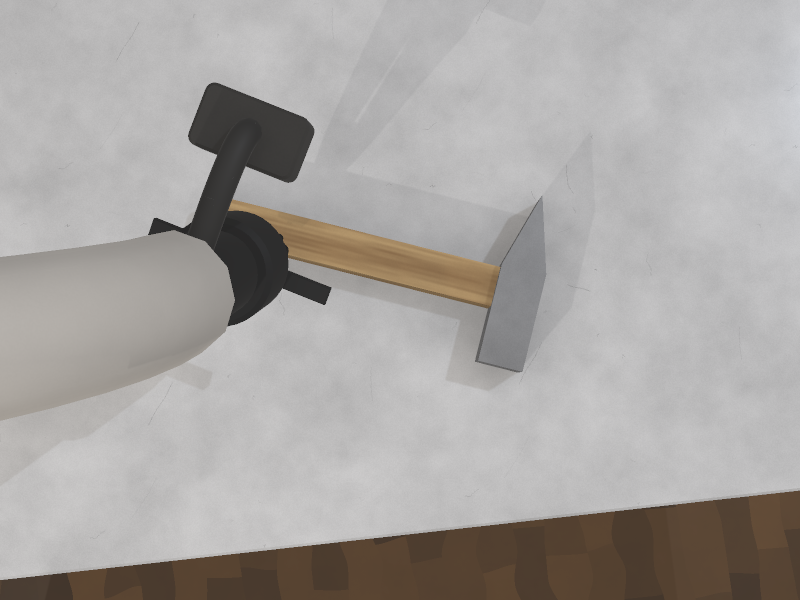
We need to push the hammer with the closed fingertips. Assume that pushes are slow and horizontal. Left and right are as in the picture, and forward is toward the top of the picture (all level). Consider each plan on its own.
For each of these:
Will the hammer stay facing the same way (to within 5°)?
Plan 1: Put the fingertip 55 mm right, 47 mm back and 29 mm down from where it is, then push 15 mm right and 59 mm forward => No
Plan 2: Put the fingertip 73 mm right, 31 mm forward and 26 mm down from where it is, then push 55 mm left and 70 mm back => No
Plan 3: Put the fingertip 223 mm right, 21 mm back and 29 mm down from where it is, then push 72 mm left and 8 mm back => Yes
